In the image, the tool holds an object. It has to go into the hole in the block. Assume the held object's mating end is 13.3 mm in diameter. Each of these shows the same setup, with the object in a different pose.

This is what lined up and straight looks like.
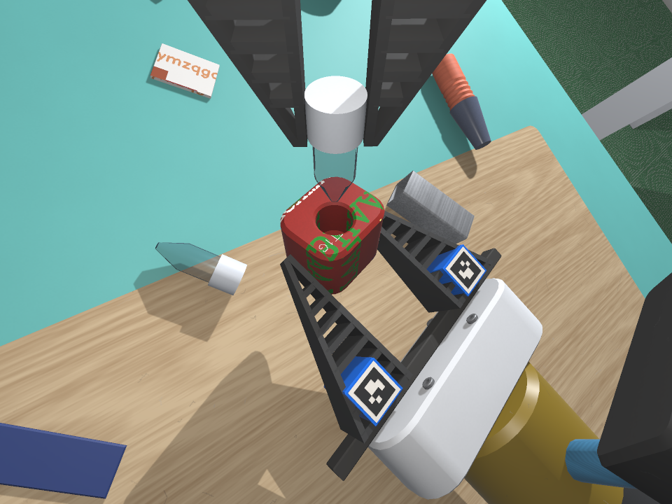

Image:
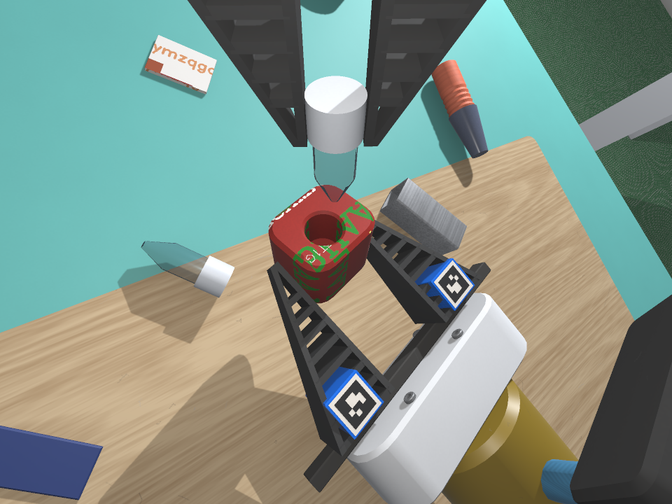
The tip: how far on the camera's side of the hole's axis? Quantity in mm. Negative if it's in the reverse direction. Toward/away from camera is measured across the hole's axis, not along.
-4.5
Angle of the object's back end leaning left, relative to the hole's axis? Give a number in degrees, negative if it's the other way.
2
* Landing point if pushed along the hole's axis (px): (333, 218)
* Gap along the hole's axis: 11.5 mm

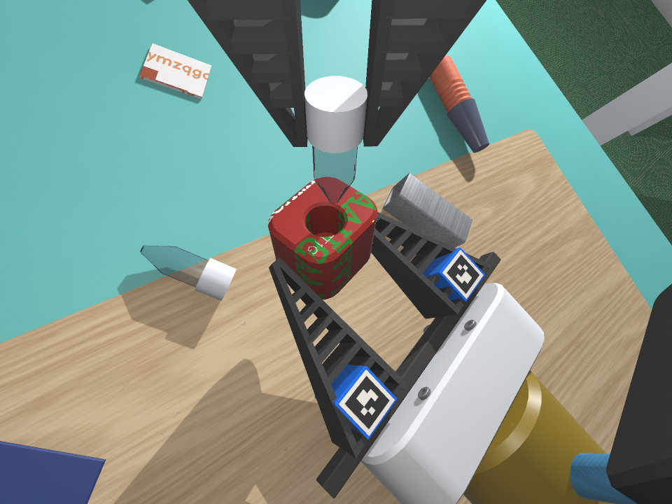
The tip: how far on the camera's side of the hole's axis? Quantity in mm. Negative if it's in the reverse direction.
-3.2
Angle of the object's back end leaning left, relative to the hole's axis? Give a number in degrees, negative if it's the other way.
0
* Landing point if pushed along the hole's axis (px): (333, 212)
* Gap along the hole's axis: 6.4 mm

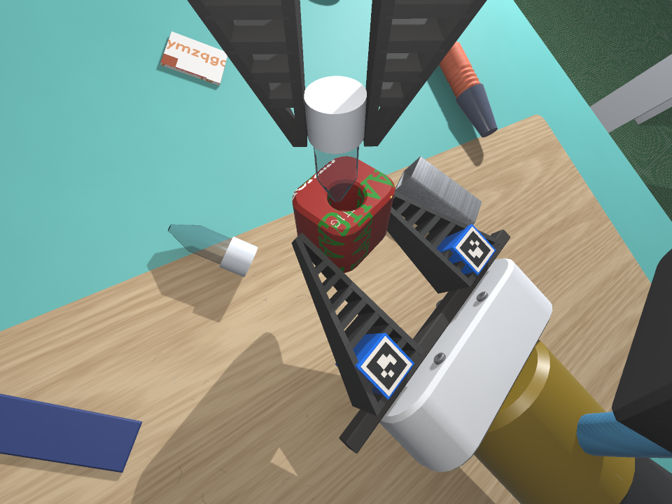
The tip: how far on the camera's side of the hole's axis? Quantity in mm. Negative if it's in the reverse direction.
8.3
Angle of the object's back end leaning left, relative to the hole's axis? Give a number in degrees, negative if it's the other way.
1
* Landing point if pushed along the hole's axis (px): (337, 212)
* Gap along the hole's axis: 7.5 mm

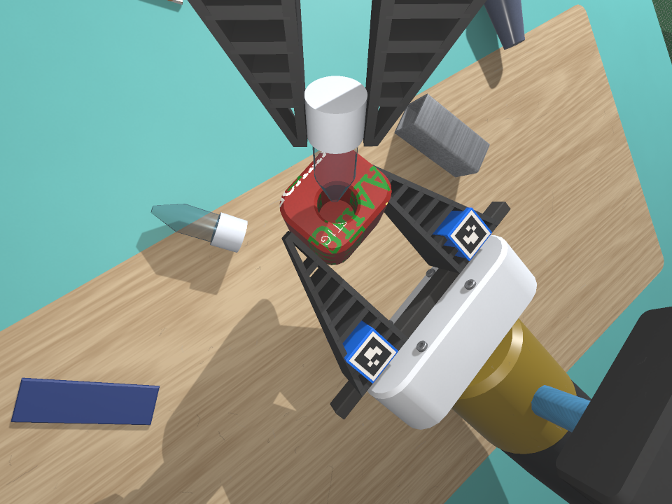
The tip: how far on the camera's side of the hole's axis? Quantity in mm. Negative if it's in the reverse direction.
-1.3
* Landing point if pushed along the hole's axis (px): (334, 199)
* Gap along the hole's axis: 0.8 mm

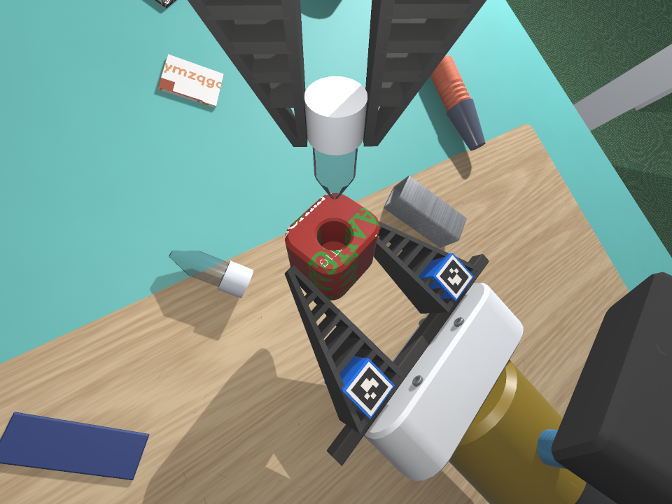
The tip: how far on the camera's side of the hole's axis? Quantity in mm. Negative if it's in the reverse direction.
0.0
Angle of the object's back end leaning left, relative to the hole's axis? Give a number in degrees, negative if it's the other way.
0
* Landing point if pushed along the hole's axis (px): (334, 234)
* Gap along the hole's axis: 25.1 mm

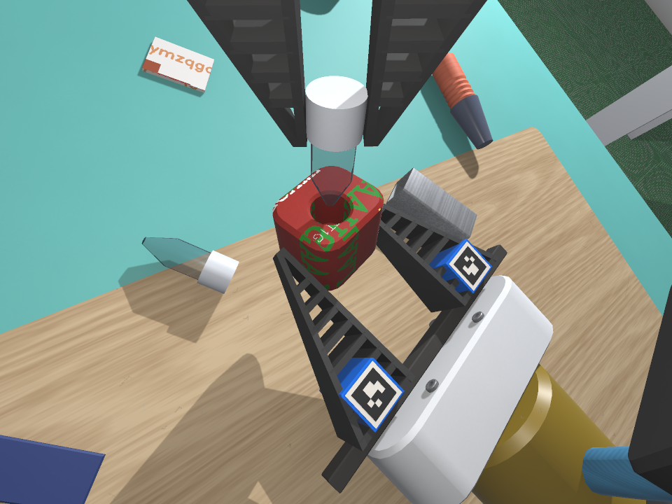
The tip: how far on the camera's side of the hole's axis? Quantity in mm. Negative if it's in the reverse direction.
0.1
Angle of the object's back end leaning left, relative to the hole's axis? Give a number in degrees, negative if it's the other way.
-3
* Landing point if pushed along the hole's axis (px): (330, 207)
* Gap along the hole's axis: 2.4 mm

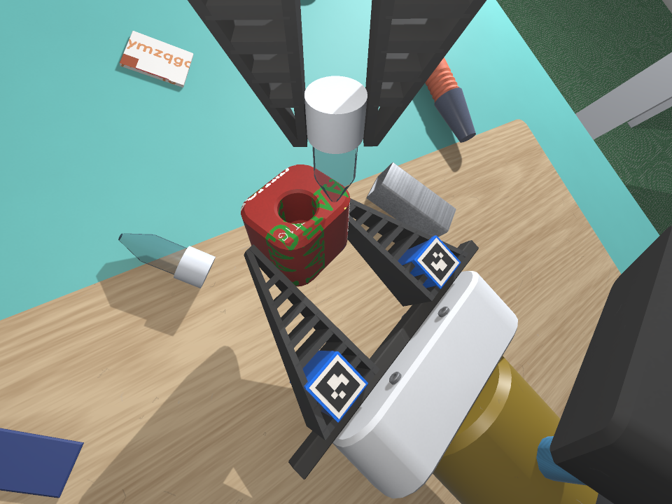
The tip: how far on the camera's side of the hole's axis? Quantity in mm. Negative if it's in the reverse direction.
1.2
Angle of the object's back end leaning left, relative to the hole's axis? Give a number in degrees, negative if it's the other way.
0
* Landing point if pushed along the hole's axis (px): (334, 206)
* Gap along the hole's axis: 4.4 mm
